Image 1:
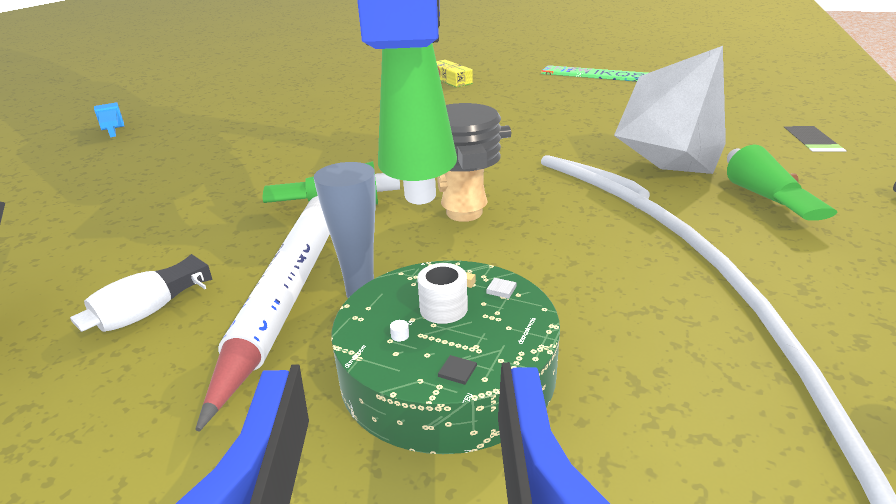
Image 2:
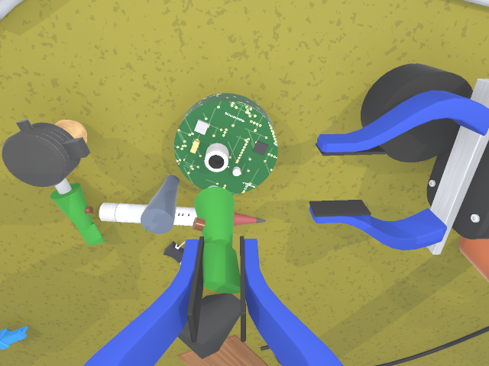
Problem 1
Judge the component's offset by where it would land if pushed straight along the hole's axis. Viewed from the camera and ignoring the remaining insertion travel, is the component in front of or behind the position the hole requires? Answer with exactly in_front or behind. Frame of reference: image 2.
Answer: behind
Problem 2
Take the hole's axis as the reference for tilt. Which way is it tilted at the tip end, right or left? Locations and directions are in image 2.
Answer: left
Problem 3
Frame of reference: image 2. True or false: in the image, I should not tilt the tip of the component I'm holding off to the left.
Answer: True
